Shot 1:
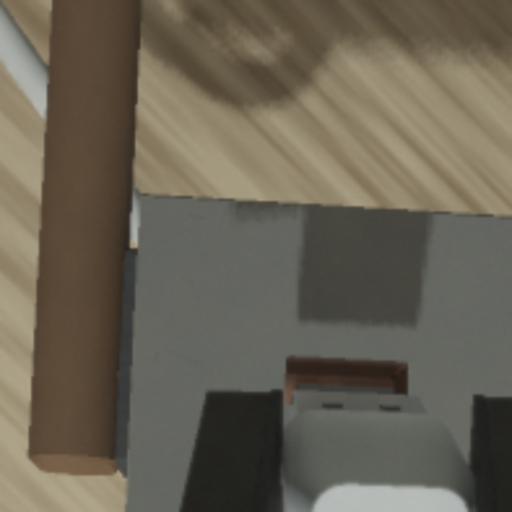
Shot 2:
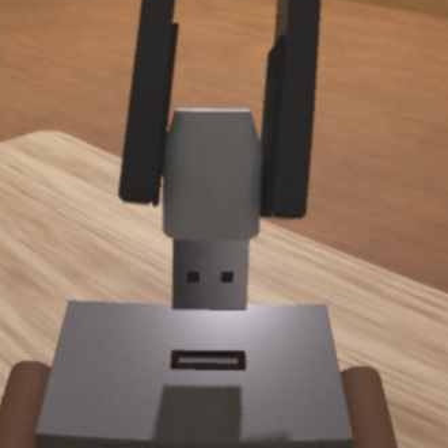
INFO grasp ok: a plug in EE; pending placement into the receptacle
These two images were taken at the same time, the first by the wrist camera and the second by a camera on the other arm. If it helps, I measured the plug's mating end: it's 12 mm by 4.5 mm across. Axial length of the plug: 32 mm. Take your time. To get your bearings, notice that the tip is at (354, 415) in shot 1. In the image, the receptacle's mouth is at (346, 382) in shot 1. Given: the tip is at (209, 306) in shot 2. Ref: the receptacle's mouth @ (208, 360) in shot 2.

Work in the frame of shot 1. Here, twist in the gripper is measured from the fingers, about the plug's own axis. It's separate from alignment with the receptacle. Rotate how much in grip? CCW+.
+3°
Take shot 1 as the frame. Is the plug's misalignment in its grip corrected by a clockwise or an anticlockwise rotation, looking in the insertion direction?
Anticlockwise
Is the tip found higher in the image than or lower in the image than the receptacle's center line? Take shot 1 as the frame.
Lower
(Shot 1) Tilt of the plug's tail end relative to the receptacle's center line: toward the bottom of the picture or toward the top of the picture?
Down
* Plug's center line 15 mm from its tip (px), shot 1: (369, 459)
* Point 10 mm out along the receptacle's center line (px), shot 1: (357, 368)
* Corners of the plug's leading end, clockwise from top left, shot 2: (172, 301), (245, 302), (247, 311), (171, 310)
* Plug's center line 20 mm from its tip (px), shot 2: (211, 185)
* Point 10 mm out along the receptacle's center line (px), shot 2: (210, 314)
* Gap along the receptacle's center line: 8.2 mm
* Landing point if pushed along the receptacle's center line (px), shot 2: (207, 343)
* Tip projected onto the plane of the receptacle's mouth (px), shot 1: (346, 424)
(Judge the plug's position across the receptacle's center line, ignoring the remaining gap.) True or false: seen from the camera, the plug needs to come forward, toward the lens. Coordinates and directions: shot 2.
True
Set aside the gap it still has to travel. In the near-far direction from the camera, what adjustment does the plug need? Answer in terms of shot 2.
Move it nearer the camera.
